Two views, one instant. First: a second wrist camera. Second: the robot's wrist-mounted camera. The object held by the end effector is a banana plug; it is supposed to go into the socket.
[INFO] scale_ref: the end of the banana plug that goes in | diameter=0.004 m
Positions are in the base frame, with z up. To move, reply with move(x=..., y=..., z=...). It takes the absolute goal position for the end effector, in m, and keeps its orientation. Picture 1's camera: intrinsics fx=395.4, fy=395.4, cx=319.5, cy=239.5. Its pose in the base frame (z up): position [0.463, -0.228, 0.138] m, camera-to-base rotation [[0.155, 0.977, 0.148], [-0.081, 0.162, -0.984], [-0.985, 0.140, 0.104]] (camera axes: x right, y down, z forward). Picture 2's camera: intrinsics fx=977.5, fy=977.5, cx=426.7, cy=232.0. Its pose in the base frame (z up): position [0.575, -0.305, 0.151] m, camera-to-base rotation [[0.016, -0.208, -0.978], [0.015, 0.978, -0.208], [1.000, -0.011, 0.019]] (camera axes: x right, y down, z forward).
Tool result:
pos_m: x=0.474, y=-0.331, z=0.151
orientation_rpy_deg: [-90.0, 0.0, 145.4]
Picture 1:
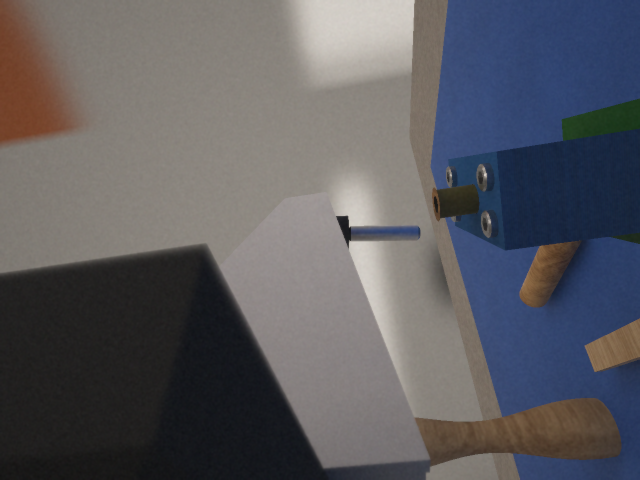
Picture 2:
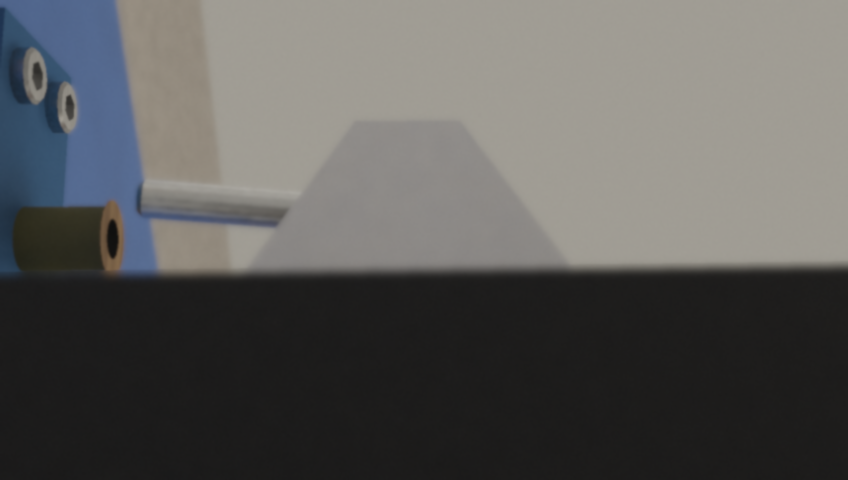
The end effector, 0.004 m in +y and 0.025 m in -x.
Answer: move(x=0.449, y=-0.327, z=0.151)
